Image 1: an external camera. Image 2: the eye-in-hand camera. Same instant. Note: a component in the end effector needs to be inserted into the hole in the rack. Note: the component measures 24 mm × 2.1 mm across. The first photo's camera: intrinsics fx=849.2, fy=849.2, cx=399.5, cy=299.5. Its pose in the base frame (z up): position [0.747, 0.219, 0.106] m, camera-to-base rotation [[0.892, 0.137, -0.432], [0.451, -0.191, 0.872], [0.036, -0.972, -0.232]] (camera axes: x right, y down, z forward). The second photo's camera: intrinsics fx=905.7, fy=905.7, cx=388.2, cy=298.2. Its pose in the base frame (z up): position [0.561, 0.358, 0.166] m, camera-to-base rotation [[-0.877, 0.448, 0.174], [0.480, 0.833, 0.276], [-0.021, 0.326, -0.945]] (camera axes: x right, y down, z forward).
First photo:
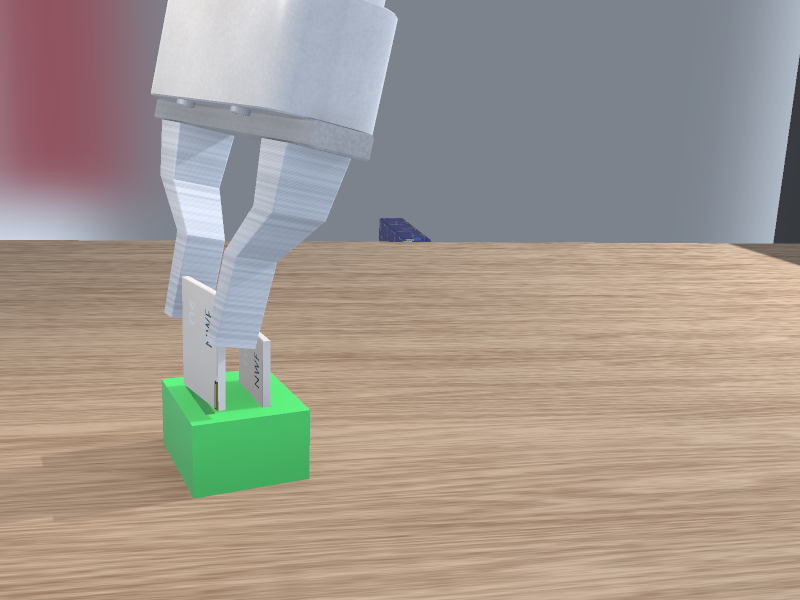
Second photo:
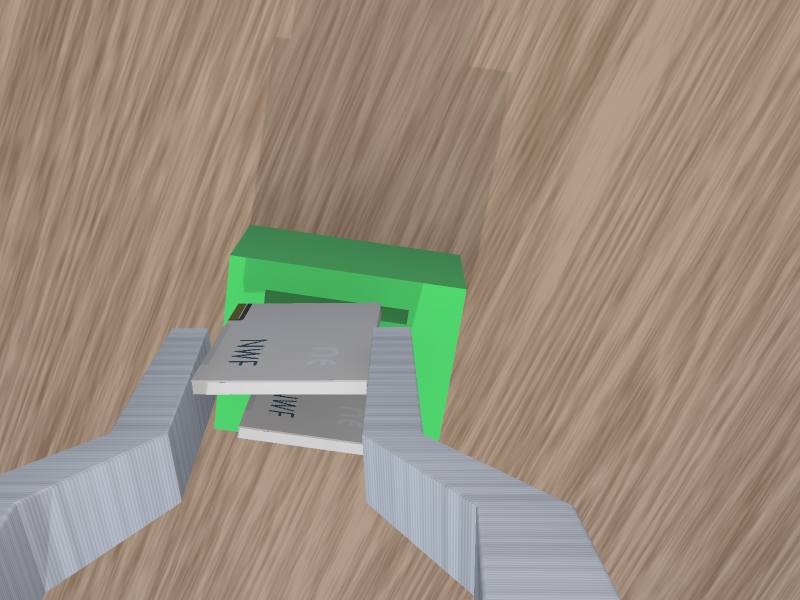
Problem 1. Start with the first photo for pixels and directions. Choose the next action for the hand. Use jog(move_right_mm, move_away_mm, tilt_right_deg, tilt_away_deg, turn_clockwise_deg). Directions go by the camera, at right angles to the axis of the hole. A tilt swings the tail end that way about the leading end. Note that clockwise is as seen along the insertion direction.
jog(-1.1, 4.2, 0, 1, 10)
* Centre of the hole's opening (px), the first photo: [199, 399]
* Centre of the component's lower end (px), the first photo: [203, 397]
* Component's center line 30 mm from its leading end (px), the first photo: [202, 292]
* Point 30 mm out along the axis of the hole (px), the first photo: [197, 296]
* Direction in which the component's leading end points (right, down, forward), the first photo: [-0.05, 0.97, 0.25]
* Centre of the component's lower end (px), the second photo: [309, 308]
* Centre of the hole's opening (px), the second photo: [336, 307]
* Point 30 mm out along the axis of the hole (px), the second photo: [320, 379]
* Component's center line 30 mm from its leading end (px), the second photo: [281, 382]
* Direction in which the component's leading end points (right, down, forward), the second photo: [0.05, -0.32, 0.95]
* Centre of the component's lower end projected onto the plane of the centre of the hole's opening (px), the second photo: [311, 304]
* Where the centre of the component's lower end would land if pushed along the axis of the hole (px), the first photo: [203, 404]
